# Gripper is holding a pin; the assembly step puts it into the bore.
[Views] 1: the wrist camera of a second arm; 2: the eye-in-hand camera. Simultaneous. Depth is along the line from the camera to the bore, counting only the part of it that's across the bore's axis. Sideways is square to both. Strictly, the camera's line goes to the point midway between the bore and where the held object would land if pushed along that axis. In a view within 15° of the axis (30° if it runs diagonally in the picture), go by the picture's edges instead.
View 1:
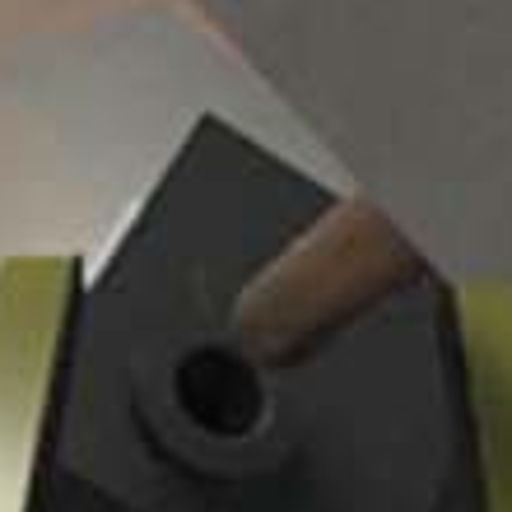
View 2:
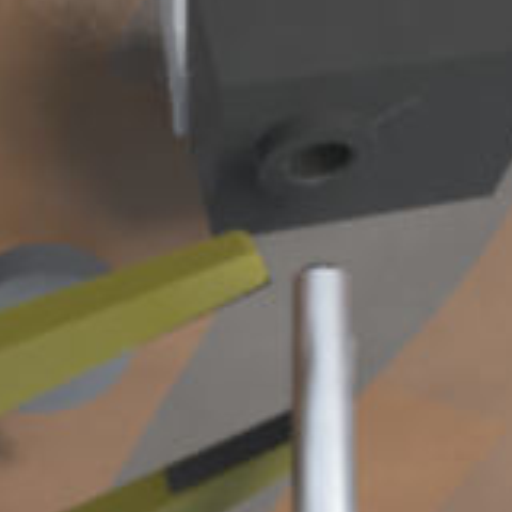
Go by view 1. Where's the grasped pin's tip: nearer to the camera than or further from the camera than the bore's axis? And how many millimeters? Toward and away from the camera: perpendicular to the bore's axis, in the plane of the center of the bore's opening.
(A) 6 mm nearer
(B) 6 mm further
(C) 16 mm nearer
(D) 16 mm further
A
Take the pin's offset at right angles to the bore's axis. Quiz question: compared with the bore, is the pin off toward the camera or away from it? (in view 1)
Toward it
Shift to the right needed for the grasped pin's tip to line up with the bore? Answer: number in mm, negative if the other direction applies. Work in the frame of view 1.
+1
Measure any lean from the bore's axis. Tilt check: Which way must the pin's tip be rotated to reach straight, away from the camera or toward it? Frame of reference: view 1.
The tip must be rotated 13° toward the camera.
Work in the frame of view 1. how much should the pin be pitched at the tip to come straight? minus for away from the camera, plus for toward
+13°
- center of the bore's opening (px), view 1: (223, 390)
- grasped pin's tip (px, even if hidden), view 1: (272, 328)
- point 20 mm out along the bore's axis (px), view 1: (294, 315)
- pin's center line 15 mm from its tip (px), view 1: (328, 284)
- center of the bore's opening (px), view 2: (319, 163)
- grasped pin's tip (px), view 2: (321, 272)
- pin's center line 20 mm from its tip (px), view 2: (322, 383)
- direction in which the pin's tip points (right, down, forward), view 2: [-0.02, -0.90, 0.43]
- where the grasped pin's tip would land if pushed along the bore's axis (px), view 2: (290, 162)
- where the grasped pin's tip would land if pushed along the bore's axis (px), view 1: (192, 415)
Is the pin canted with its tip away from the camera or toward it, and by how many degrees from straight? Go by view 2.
Tip away from the camera, 2°
